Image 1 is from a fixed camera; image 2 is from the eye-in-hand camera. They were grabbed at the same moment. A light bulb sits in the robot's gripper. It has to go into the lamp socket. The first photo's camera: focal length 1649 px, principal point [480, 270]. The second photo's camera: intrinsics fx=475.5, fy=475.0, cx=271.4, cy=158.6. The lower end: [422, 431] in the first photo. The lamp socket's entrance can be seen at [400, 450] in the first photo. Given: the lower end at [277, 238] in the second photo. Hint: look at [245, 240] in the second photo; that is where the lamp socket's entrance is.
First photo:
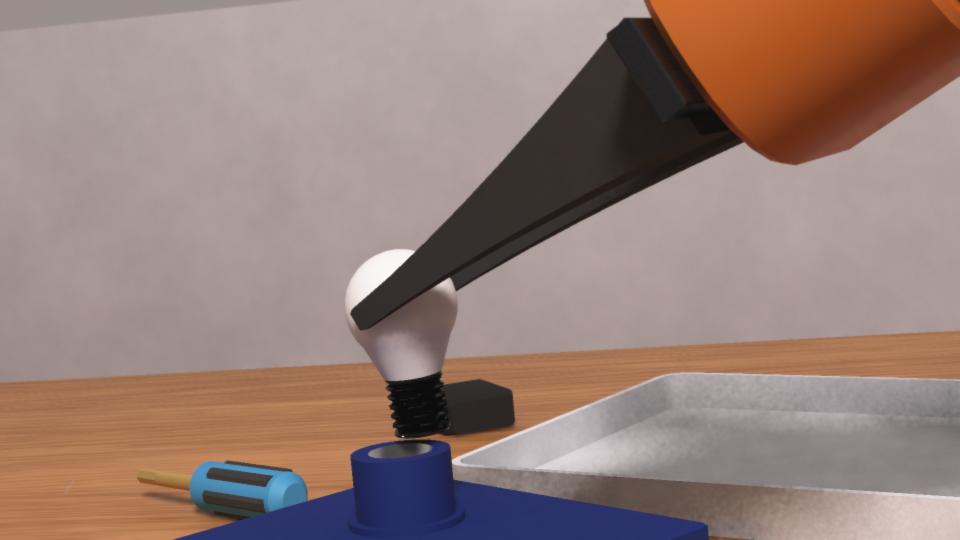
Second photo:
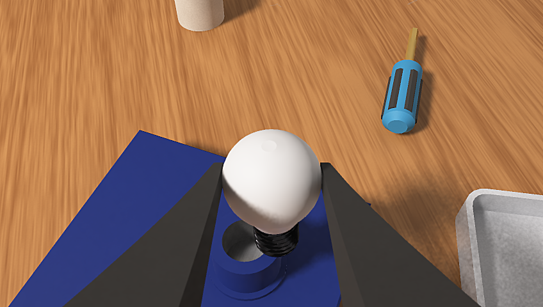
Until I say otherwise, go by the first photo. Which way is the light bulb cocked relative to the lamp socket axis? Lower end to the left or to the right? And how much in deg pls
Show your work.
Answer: Lower end at [422, 431]
30 mm back along its center line: [401, 306]
If it were straight, that would be at [410, 304]
The difference has a component of 9.5 px to the left
At about 4.31 px/mm, that's 9.5 / 4.31 = 2.2 mm
Its rear end leans asin(2.2 / 30) = 4° that way, so its lower end points to the right
=> Right, 4°
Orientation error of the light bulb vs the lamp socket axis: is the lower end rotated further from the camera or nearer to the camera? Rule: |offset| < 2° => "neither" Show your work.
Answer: Lower end at [422, 431]
30 mm back along its center line: [401, 306]
If it were straight, that would be at [410, 304]
The difference has a component of 0.3 px nearer to the camera
At about 0.53 px/mm, that's 0.3 / 0.53 = 0.6 mm
Its rear end leans asin(0.6 / 30) = 1° that way, so its lower end points further from the camera
=> neither
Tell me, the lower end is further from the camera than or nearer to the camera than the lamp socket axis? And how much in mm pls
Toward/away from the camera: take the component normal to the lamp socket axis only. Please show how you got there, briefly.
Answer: The first photo: lower end at [422, 431], lamp socket at [400, 450]
The second photo: lower end at [277, 238], lamp socket at [245, 240]
Let g be the gap along the axis, d the offset away from the first photo's camera, and s the offset to the right in the first photo
s ≈ 5.6 mm
In the first photo it looks 4.0 mm out along the axis: 0.98 g + 0.21 d = 4.0
In the second photo it looks 9.8 mm across the axis (right is positive): 0.92 d + 0.39 s = 9.8
Solving: g = 2.3 mm, d = 8.3 mm
=> Further, 8.3 mm
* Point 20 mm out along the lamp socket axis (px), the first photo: [392, 365]
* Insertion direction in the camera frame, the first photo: [0.09, 0.99, 0.11]
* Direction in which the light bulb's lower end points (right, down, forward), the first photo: [0.16, 0.98, 0.13]
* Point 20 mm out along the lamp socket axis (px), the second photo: [242, 206]
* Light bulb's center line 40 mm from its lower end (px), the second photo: [269, 154]
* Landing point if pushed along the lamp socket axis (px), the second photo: [277, 242]
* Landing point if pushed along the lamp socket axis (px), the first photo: [423, 440]
